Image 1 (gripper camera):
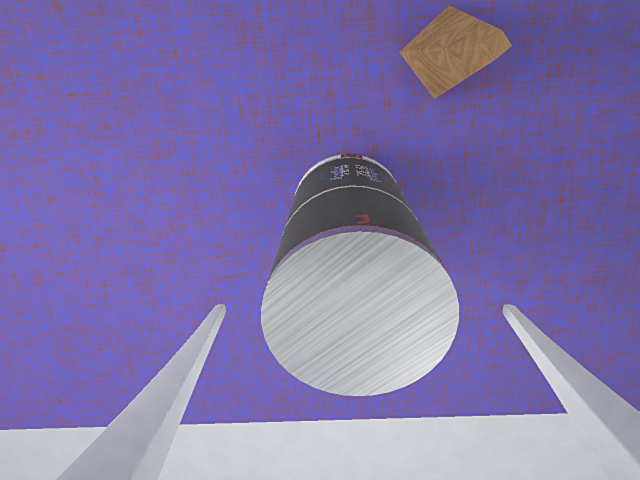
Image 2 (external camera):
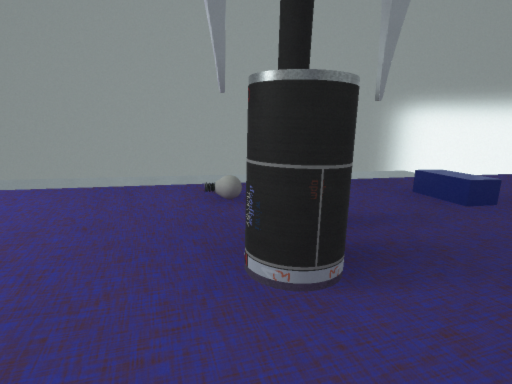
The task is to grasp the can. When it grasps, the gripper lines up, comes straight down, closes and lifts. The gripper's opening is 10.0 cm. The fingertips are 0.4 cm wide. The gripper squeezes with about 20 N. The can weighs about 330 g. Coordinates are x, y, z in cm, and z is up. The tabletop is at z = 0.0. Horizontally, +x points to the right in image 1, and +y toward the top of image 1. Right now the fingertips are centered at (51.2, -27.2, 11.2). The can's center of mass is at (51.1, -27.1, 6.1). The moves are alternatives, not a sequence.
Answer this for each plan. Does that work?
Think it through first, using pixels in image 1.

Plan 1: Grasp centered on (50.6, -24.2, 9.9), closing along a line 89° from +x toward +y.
Open fingertips: (339, 331) and (352, 65)
Their height above the table: 9.9 cm
Way in: a finger hits the can at (336, 375).
Answer: No.

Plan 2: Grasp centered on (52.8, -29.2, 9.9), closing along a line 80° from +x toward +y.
Open fingertips: (369, 418) and (431, 221)
Their height above the table: 9.9 cm
Way in: clear.
The fingers overlap it by 2.3 cm from their tips.
They only catch its edge, so the first finger pushes it aside.
Answer: No.

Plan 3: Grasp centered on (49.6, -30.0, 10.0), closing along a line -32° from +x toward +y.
Open fingertips: (209, 291) and (412, 398)
Their height above the table: 10.0 cm
Way in: clear.
The fingers overlap it by 2.2 cm from their tips.
They meet a corner or a slope.
That's too steep for friction to hold.
Answer: No.
